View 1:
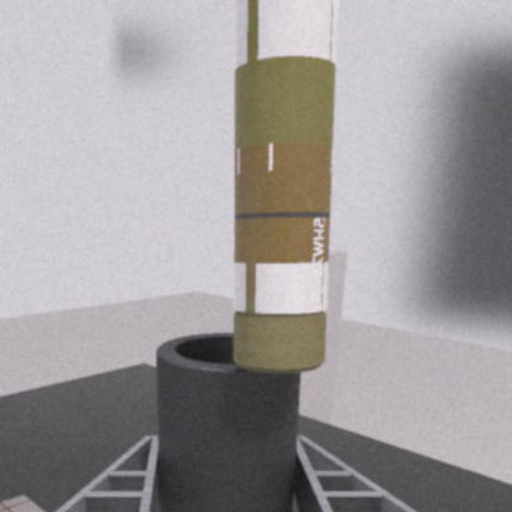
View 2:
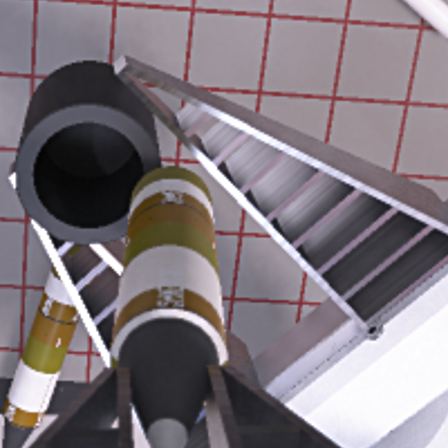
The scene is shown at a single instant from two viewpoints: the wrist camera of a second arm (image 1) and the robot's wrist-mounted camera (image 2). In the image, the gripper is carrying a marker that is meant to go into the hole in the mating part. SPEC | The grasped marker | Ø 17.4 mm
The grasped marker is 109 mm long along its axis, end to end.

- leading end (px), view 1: [278, 364]
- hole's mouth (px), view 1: [228, 349]
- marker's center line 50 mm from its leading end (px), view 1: [284, 84]
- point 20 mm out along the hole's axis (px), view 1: [230, 256]
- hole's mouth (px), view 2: [88, 176]
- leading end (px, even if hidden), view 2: [171, 204]
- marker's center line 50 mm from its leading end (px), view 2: [169, 288]
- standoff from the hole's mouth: 1.2 mm
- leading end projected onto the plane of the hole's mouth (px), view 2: [171, 202]
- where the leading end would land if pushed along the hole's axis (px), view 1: [278, 370]
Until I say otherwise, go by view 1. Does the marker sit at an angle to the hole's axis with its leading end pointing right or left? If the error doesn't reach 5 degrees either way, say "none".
none
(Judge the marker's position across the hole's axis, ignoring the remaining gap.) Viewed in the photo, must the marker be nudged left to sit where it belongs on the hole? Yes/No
Yes
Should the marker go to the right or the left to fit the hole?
It should go to the left.
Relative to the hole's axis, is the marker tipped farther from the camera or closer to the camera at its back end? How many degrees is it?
farther, 5 degrees
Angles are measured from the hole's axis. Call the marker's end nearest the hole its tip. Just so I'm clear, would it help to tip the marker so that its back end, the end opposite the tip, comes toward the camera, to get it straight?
Yes
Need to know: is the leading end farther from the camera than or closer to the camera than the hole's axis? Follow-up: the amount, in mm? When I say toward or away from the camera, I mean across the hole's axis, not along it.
closer, 15.6 mm
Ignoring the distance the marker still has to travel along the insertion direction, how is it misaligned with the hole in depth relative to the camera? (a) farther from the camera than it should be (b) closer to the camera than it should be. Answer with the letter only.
b
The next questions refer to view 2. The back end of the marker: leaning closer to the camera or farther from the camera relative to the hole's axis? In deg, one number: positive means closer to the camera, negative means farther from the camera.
3
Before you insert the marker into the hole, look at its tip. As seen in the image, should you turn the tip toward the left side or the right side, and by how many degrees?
The left side, 4 degrees
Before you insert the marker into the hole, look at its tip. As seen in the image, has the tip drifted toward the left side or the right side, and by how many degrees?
The right side, 4 degrees
